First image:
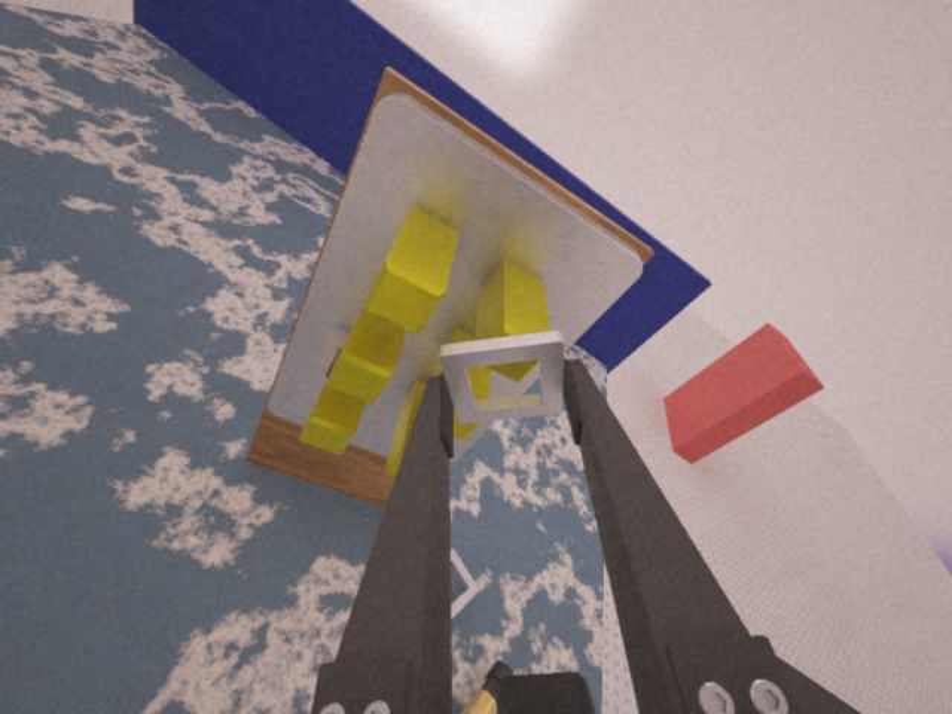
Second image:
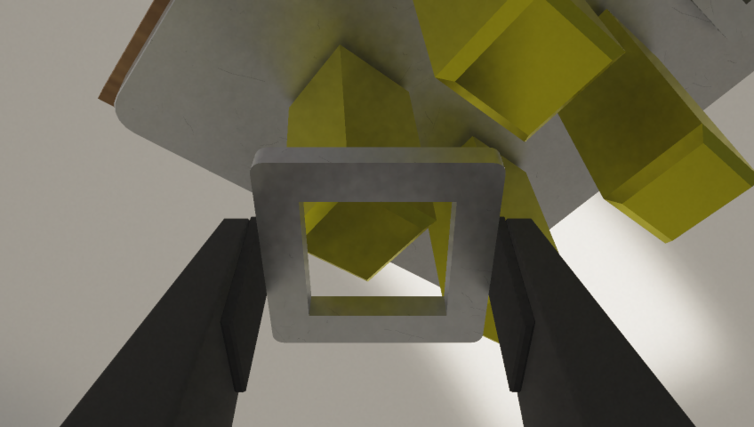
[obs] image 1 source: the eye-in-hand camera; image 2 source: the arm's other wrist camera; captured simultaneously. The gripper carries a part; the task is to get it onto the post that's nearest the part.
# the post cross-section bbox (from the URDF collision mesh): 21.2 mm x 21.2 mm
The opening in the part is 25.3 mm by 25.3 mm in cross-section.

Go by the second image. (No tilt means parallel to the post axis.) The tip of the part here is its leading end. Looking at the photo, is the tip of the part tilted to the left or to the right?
To the right.

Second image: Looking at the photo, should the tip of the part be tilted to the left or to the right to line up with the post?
To the left.

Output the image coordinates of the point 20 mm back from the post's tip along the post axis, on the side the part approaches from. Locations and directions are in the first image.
(513, 399)

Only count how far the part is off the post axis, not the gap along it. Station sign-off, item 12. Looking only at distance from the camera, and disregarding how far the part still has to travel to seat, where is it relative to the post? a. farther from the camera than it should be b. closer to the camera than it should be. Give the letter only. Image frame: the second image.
b

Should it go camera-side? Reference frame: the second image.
No.

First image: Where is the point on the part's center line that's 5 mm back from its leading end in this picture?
(505, 387)

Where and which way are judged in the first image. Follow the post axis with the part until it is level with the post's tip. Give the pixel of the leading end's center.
(504, 366)

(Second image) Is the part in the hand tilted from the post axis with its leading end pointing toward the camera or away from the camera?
Away

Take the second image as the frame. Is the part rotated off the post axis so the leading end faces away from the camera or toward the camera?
Away

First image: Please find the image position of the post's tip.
(512, 358)

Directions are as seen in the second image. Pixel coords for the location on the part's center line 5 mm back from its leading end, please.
(377, 262)

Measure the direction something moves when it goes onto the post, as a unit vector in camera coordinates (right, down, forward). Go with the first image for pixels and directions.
[0.06, -0.65, 0.76]

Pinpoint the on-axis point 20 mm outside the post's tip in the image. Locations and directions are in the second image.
(365, 323)

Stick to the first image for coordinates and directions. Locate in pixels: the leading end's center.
(504, 376)

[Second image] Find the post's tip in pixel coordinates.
(359, 237)

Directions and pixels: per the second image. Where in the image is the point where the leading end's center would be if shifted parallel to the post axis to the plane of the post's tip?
(375, 223)

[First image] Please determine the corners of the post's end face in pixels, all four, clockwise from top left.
(505, 332), (545, 353), (518, 382), (479, 363)

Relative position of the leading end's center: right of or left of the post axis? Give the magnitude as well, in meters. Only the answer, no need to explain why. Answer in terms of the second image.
0.0033 m right

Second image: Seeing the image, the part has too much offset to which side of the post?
The right

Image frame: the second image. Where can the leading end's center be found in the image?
(377, 244)

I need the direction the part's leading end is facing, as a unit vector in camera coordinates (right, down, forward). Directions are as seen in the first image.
[-0.04, -0.73, 0.68]
